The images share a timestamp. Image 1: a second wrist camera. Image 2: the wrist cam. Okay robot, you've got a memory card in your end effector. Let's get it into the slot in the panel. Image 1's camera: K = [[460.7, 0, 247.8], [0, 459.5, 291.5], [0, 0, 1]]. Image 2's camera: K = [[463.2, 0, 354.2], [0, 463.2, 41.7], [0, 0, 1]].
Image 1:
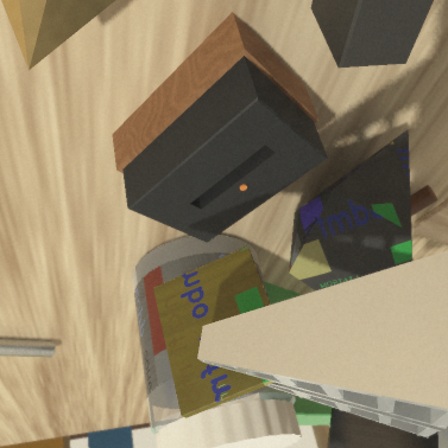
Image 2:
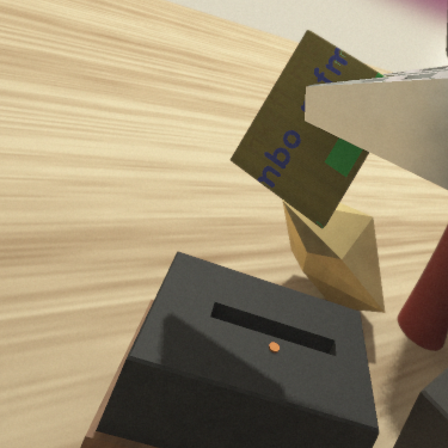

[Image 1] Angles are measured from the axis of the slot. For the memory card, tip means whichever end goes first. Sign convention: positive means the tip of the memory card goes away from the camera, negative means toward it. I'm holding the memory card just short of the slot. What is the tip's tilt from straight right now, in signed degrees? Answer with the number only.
6.6

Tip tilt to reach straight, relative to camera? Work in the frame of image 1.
6.6° toward the camera.

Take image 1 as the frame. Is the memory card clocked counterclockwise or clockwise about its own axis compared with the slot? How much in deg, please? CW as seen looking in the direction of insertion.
24.0° clockwise

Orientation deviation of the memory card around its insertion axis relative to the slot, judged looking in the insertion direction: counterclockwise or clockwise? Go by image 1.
clockwise

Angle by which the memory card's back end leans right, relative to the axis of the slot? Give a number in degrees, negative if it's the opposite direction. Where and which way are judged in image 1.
4.5

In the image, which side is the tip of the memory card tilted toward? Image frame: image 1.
Left

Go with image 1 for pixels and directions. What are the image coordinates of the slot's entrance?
(230, 179)

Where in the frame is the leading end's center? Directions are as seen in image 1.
(201, 268)

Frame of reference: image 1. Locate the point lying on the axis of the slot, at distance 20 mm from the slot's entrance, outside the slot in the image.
(248, 244)

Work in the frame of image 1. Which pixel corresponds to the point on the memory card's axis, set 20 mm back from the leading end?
(223, 342)

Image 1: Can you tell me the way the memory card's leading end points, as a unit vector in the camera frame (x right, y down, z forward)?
[-0.28, -0.80, 0.53]

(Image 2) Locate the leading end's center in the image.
(276, 192)

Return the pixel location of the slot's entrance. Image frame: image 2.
(275, 329)

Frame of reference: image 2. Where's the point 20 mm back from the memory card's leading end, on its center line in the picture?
(326, 109)

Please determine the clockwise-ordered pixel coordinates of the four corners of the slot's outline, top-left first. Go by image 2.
(214, 301), (335, 340), (336, 356), (210, 316)

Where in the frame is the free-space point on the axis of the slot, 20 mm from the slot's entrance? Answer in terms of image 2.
(315, 240)

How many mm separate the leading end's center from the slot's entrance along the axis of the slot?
23.3 mm

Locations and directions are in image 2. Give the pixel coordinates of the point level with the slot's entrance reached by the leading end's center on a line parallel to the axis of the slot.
(232, 291)

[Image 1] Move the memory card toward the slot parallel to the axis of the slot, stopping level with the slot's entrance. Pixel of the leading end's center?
(185, 191)

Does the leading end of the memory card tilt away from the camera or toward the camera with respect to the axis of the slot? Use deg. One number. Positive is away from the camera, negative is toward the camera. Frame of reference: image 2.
-4.0

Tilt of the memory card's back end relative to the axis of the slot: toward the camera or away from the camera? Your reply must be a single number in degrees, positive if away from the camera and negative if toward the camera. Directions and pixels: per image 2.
4.0

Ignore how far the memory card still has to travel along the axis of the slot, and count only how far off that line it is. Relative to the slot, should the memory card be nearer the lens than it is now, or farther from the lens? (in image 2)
Nearer

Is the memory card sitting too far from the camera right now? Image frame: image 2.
Yes
